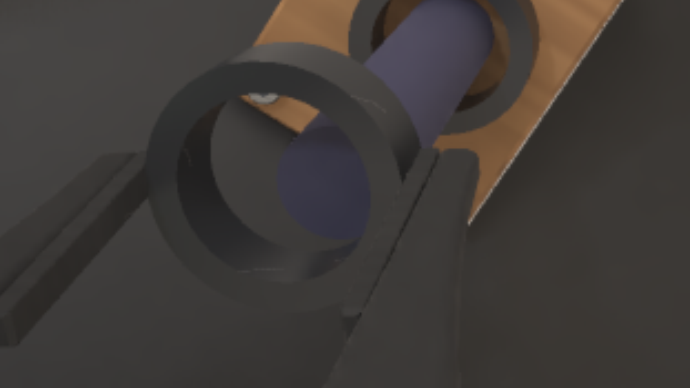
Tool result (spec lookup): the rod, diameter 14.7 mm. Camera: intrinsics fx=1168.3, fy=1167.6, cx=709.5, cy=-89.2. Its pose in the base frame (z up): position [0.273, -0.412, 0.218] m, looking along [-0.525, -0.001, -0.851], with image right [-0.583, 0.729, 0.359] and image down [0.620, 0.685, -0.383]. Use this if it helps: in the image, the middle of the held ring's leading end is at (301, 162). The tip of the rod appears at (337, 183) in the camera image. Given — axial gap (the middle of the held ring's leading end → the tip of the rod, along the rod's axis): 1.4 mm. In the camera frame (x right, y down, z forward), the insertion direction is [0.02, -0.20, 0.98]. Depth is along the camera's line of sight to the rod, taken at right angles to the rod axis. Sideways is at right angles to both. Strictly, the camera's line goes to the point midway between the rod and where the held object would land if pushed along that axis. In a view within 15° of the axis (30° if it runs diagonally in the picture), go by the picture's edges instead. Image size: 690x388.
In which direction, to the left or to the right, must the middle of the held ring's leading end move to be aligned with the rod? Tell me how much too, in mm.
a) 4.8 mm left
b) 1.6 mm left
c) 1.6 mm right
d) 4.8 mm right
d
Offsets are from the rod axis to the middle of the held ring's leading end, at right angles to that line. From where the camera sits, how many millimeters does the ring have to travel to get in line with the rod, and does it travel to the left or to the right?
4.8 mm, to the right
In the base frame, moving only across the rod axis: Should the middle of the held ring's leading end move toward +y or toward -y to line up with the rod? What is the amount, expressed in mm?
4.8 mm +y
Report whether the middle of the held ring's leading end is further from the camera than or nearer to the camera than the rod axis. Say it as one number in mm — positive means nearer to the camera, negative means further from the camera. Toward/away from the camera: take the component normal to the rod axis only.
0.2
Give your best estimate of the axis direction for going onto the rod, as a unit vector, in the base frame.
[-0.65, -0.13, -0.75]
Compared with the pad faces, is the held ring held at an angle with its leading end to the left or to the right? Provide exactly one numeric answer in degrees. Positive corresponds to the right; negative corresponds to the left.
5
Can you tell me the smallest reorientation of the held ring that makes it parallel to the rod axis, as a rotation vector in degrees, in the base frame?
[-3, -3, 3]
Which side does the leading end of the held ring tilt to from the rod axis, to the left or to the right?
Right
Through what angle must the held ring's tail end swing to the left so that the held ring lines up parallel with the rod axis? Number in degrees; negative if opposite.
-4
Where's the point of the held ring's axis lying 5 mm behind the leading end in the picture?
(282, 180)
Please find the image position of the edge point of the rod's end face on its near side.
(373, 139)
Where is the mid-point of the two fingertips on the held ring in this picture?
(292, 162)
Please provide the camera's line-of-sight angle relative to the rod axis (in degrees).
31
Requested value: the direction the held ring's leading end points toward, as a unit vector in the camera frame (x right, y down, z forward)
[0.10, -0.20, 0.97]
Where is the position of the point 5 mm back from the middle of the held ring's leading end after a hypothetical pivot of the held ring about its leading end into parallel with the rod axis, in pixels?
(286, 181)
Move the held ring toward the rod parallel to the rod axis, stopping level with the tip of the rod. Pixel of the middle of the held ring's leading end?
(306, 157)
